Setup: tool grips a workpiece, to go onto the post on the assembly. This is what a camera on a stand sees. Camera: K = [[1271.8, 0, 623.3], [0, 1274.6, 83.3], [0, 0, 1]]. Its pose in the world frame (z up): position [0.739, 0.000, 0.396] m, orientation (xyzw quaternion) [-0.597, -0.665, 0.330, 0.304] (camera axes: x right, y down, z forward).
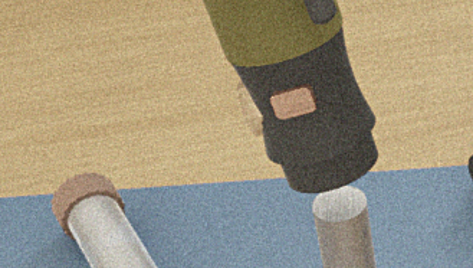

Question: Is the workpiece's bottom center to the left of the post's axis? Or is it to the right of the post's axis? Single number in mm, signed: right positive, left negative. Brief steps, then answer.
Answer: Bottom at (333, 167), post at (339, 203)
Gap along the axis ≈ 13.4 mm
Pushed straight on, it lands at (339, 203)
Its miss has a component of 0.0 px right
Scale that way ≈ 3.62 px/mm
Offset = 0.0 / 3.62 = 0.0 mm
Answer: 0.0
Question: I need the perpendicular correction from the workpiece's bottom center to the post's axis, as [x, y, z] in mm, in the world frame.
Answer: [0.0, 0.0, 0.0]
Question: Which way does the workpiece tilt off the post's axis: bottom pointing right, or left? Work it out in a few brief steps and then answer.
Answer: Bottom at (333, 167)
30 mm back along its center line: (298, 73)
If it were straight, that would be at (319, 80)
The difference has a component of 19.6 px left
At about 3.88 px/mm, that's 19.6 / 3.88 = 5.1 mm
Its top leans asin(5.1 / 30) = 10° that way, so its bottom points right
Answer: Right
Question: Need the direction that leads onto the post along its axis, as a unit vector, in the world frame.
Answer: [0.00, 0.00, -1.00]
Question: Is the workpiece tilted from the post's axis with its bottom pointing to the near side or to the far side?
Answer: Near side
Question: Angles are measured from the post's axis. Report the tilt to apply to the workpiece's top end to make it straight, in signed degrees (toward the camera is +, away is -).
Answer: +12°
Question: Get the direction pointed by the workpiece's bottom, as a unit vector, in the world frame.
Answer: [0.13, 0.23, -0.96]
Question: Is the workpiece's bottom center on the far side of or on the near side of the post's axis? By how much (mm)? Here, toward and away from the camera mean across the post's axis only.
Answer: 0.0 mm
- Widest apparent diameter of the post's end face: 55 px
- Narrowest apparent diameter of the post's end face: 35 px
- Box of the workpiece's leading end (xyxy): [288, 142, 378, 194]
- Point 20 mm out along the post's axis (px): (330, 149)
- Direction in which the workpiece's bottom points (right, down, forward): [0.21, 0.86, 0.46]
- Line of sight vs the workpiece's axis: 63°
